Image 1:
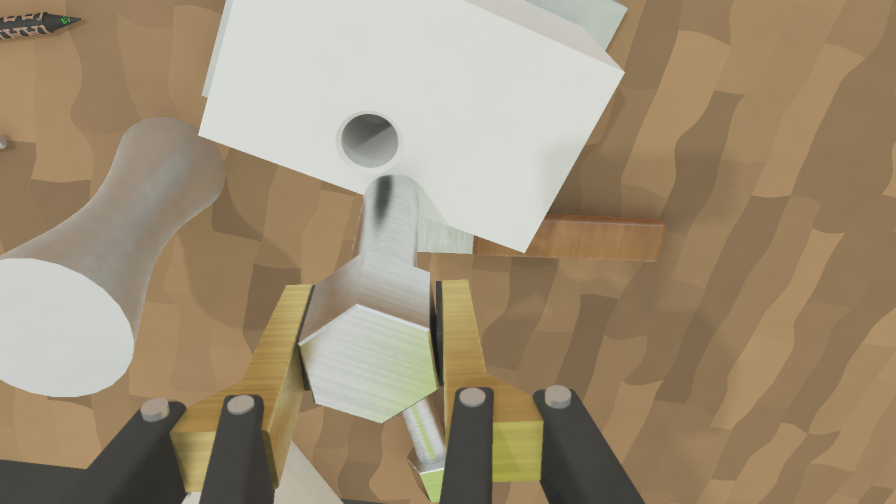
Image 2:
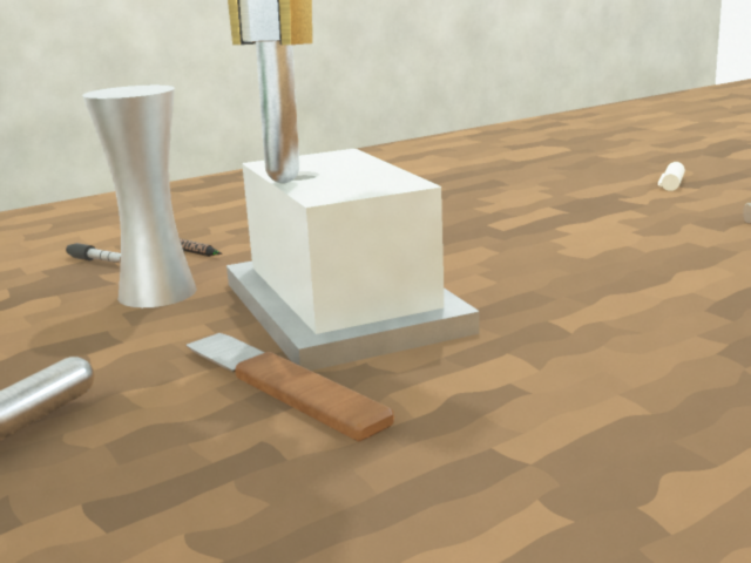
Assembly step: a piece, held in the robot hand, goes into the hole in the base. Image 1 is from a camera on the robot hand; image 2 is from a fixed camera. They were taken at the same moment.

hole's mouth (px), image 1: (369, 143)
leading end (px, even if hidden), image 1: (392, 191)
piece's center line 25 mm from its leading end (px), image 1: (388, 224)
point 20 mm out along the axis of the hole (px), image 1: (365, 168)
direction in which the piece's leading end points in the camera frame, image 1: [-0.02, -0.47, 0.88]
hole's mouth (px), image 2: (299, 175)
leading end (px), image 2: (283, 182)
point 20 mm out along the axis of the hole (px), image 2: (296, 138)
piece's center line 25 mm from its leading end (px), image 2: (280, 133)
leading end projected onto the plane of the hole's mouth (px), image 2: (283, 183)
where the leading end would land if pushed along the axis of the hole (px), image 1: (392, 190)
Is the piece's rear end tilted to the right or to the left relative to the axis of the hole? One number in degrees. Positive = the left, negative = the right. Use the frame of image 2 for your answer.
-1
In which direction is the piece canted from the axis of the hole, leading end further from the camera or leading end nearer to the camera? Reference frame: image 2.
nearer
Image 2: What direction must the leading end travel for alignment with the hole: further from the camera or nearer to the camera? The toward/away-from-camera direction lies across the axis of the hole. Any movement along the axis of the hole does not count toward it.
further
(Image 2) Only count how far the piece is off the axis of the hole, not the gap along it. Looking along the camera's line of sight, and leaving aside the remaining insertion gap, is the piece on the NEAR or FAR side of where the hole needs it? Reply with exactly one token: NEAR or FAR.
NEAR
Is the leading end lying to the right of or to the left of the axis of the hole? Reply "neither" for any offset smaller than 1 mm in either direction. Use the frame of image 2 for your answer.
left
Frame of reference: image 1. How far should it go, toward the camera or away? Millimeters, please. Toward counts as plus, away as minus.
+16 mm
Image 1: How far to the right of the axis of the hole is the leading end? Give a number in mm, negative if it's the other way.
9
